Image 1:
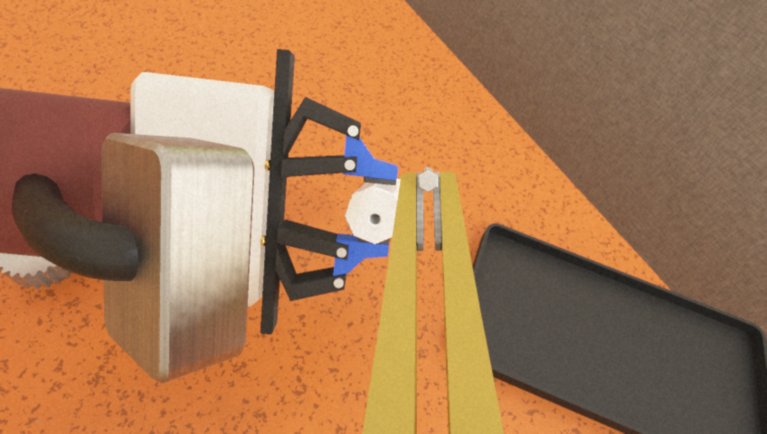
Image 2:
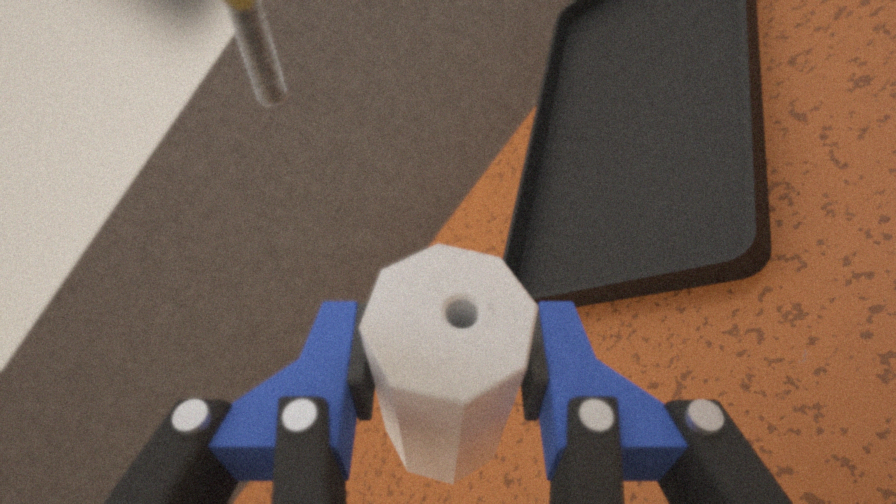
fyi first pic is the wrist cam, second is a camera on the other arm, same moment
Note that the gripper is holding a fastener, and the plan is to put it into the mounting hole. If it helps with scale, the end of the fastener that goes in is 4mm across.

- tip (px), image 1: (427, 172)
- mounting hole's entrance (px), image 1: (374, 219)
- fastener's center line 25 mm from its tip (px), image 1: (428, 180)
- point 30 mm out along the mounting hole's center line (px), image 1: (365, 236)
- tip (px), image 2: (272, 97)
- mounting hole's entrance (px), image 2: (462, 311)
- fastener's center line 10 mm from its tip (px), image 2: (251, 29)
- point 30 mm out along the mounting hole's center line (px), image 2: (474, 170)
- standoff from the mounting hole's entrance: 21.8 mm
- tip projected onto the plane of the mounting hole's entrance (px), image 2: (305, 202)
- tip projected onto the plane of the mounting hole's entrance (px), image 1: (427, 167)
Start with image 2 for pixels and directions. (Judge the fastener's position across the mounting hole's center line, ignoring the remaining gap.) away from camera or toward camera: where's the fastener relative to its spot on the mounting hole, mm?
away from camera, 25.0 mm
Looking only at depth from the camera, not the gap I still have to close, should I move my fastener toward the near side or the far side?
Toward the near side.
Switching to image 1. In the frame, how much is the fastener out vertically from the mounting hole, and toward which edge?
23.5 mm, toward the top edge
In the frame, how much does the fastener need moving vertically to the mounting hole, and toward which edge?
23.5 mm, toward the bottom edge
